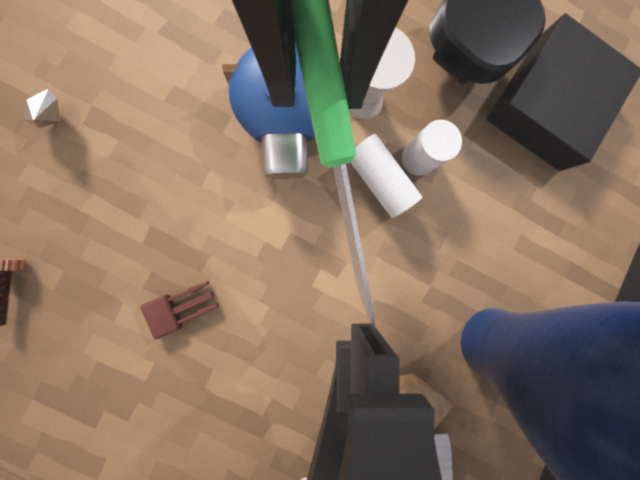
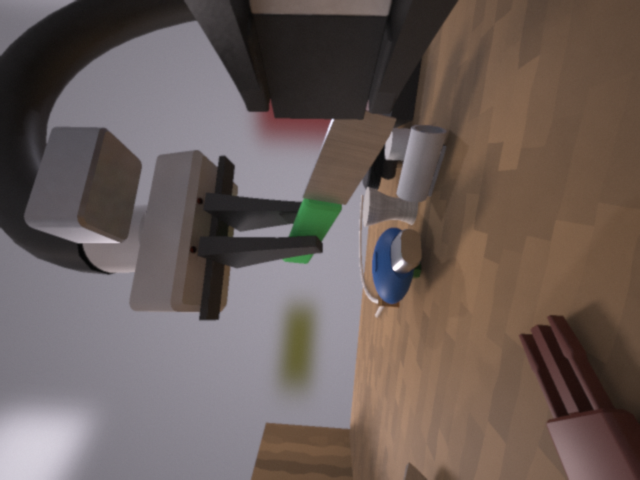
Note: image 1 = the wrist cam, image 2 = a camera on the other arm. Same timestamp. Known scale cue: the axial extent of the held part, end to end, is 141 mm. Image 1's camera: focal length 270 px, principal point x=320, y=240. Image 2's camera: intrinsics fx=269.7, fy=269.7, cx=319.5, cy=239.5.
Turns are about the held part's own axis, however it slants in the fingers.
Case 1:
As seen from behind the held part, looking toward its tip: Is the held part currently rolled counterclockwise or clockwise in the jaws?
counterclockwise

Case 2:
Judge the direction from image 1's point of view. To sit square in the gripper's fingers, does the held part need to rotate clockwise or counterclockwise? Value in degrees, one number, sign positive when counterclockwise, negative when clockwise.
-2

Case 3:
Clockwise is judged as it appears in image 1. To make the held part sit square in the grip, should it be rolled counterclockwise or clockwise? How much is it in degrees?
clockwise, 2°
